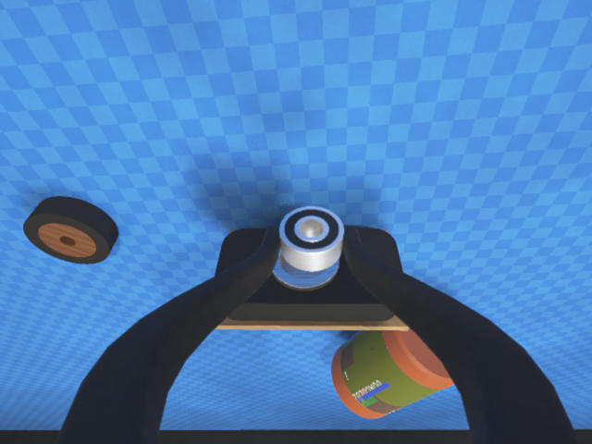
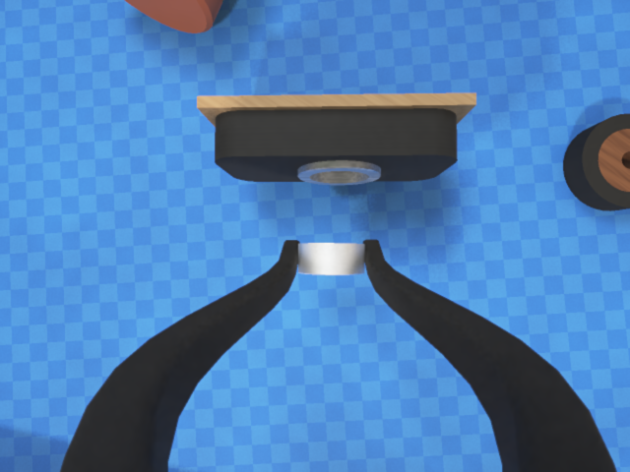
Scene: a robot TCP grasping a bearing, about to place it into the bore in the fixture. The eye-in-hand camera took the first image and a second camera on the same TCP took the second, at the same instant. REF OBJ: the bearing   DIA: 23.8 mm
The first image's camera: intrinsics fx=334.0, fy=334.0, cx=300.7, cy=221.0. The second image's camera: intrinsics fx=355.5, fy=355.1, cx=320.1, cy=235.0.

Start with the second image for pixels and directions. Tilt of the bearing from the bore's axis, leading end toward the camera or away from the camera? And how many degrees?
0°

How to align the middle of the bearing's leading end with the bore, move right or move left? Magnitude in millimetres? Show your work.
Leading end at (331, 244), bore at (339, 177)
Gap along the axis ≈ 27.2 mm
Pushed straight in, it lands at (331, 169)
Its miss has a component of 7.5 px left
Scale that way ≈ 2.61 px/mm
Offset = 7.5 / 2.61 = 2.9 mm
Answer: Right, 2.9 mm

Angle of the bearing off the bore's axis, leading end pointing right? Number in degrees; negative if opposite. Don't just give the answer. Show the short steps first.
Leading end at (331, 244)
10 mm back along its center line: (331, 271)
If it were straight, that would be at (331, 271)
The difference has a component of 0.2 px left
At about 2.8 px/mm, that's 0.2 / 2.8 = 0.1 mm
Its tail end leans asin(0.1 / 10) = 1° that way, so its leading end points right
Answer: 1

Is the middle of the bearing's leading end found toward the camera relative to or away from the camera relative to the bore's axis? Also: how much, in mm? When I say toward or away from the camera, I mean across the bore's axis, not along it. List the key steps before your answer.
The second image: leading end at (331, 244), bore at (339, 177)
The first image: leading end at (311, 246), bore at (304, 257)
Let g be the gap along the axis, d the offset away from the second image's camera, and s the offset to the right in the second image
s ≈ -2.9 mm
In the second image it looks 23.5 mm out along the axis: 0.98 g + 0.21 d = 23.5
In the first image it looks 4.5 mm out along the axis: 0.61 g + 0.79 d + 0.01 s = 4.5
Solving: g = 27.3 mm, d = -15.3 mm
Answer: Toward, 15.3 mm
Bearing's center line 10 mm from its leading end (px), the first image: (311, 228)
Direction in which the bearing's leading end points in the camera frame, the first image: [0.01, 0.69, 0.73]
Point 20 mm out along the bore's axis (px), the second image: (339, 226)
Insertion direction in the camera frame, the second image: [0.00, -1.00, 0.05]
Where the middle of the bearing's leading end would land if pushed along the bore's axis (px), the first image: (311, 284)
